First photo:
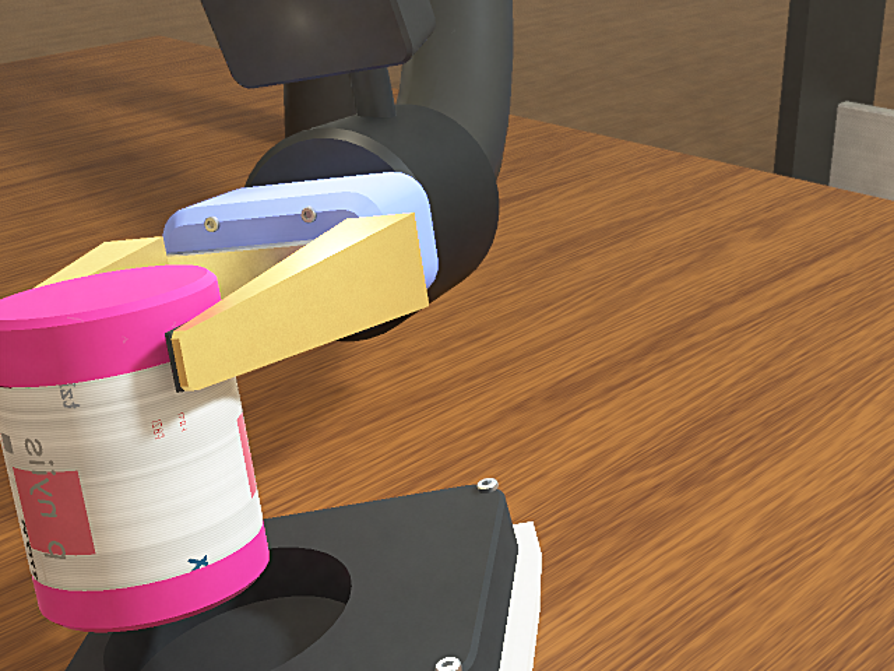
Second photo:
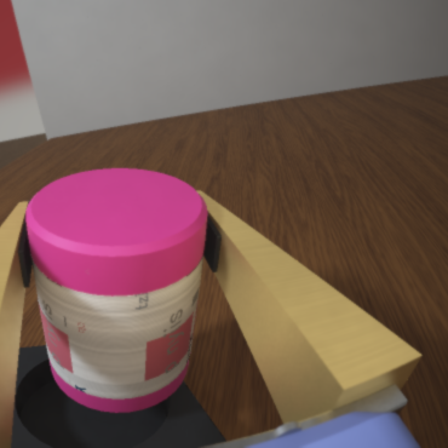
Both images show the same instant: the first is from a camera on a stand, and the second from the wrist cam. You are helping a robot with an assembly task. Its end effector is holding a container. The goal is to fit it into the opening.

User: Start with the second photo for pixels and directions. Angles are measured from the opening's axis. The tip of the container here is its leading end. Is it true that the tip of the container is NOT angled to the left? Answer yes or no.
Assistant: yes

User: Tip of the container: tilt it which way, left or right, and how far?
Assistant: 2° to the left

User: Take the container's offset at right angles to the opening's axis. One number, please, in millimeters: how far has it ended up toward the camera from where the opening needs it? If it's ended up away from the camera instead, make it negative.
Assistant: -8.2 mm

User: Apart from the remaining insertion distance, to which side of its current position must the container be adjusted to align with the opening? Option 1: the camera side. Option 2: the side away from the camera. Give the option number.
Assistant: 1

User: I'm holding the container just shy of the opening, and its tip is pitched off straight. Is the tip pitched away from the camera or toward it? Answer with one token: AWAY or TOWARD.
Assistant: AWAY

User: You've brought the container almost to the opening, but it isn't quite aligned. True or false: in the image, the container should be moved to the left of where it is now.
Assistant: True
